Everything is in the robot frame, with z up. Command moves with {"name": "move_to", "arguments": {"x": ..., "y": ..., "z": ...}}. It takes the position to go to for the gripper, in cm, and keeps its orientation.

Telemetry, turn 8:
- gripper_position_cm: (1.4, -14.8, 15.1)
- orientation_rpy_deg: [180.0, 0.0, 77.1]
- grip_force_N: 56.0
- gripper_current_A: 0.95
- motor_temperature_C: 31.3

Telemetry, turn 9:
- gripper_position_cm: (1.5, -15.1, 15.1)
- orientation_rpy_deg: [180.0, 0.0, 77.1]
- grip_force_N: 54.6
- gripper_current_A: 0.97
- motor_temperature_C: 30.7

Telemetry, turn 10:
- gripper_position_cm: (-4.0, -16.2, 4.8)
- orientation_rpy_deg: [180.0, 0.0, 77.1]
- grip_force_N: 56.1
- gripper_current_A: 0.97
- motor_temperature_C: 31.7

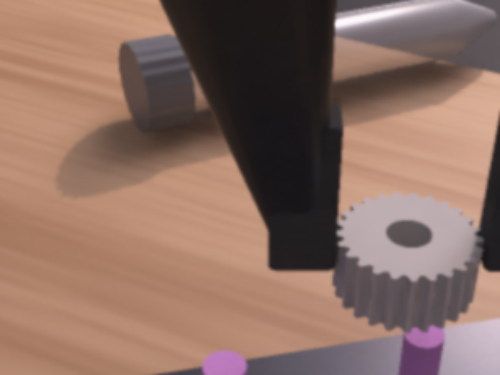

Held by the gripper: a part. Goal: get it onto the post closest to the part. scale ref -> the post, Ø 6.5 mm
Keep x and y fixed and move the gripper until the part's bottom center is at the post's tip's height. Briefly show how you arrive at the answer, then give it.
Now at (-4.0, -16.2, 4.8)
Move by (0.0, 0.0, -1.0)
x: -4.0 + 0.0 = -4.0
y: -16.2 + 0.0 = -16.2
z: 4.8 - 1.0 = 3.8
=> {"name": "move_to", "arguments": {"x": -4.0, "y": -16.2, "z": 3.8}}
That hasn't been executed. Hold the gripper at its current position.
{"name": "move_to", "arguments": {"x": -4.0, "y": -16.2, "z": 4.8}}
